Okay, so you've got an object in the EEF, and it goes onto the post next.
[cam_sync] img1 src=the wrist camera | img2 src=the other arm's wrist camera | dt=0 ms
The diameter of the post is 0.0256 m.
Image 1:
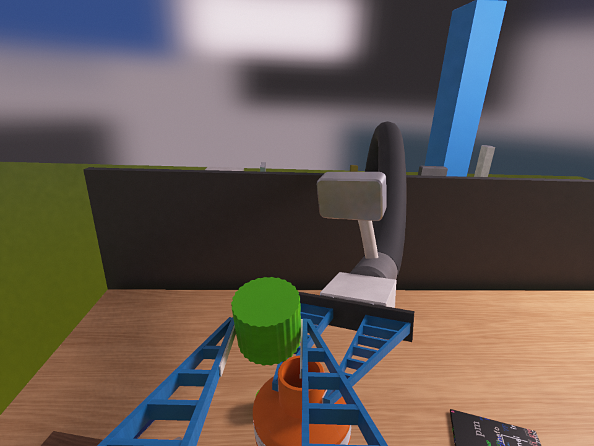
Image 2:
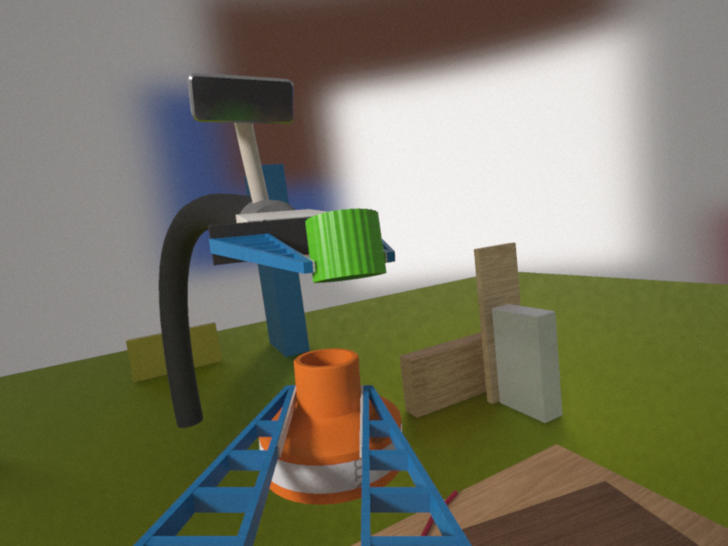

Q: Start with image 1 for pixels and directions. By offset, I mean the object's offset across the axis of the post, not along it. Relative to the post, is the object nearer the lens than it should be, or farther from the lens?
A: Nearer

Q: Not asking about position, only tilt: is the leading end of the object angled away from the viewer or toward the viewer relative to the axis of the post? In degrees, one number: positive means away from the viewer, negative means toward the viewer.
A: 11

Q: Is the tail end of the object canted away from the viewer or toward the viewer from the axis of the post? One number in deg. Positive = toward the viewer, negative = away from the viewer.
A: 11

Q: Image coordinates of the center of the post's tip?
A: (301, 371)

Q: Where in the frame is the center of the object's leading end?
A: (269, 337)

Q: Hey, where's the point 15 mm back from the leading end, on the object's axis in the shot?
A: (267, 316)

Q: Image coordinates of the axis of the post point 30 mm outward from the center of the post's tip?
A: (299, 326)

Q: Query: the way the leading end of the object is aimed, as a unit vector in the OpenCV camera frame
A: [0.02, 0.85, 0.53]

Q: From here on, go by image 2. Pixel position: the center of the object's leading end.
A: (350, 277)

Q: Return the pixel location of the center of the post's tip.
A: (326, 357)

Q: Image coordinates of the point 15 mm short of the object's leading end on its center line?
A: (345, 242)

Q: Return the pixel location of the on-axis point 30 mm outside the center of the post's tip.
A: (321, 282)

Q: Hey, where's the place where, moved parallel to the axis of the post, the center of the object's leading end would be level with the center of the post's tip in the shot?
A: (354, 347)

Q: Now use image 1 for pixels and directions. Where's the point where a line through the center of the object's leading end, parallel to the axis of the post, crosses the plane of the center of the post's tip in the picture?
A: (272, 383)
